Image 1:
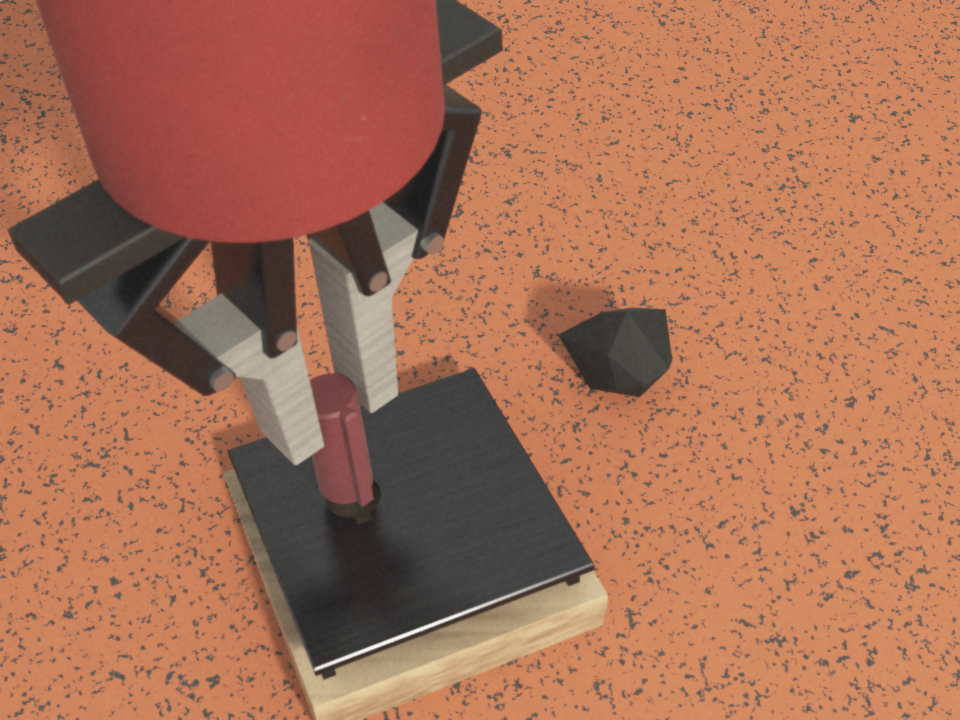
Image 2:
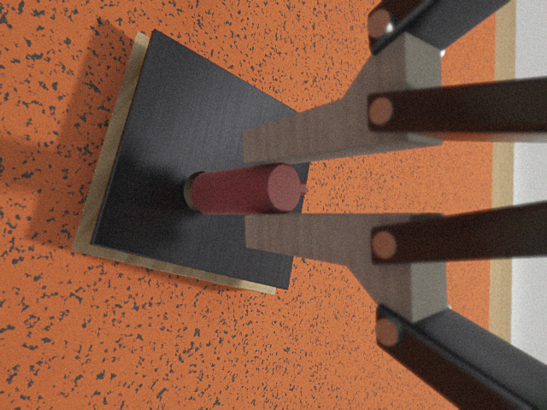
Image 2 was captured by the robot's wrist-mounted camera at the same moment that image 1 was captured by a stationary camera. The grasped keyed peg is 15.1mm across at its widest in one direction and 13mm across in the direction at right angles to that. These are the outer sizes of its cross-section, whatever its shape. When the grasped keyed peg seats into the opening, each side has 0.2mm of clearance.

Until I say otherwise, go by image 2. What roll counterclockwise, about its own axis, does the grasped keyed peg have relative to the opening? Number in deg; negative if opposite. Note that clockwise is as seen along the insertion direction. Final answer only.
18
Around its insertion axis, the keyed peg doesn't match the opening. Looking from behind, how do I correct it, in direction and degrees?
Clockwise by 18°
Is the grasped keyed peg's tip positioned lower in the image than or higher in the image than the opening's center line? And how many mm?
0.6 mm lower
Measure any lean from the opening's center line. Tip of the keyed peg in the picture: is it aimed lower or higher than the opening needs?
higher
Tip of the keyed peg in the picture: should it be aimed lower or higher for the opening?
lower
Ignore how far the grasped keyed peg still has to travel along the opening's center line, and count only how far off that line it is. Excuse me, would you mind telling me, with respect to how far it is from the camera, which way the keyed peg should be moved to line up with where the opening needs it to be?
Farther from the camera
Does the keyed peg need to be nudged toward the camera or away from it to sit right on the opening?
Away from it
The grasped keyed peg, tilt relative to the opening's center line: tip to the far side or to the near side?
Near side
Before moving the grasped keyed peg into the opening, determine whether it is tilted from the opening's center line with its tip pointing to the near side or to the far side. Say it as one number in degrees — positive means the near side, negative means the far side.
3
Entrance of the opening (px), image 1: (353, 495)
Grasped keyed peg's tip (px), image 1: (346, 483)
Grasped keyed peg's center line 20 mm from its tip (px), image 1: (335, 432)
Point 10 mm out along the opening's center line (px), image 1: (348, 468)
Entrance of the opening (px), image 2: (202, 192)
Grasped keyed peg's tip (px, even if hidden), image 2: (207, 193)
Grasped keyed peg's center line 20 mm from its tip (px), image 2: (249, 190)
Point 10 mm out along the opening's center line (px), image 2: (219, 189)
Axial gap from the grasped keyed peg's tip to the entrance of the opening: 4.6 mm
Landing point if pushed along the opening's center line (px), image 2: (200, 194)
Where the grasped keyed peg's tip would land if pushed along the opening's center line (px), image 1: (348, 495)
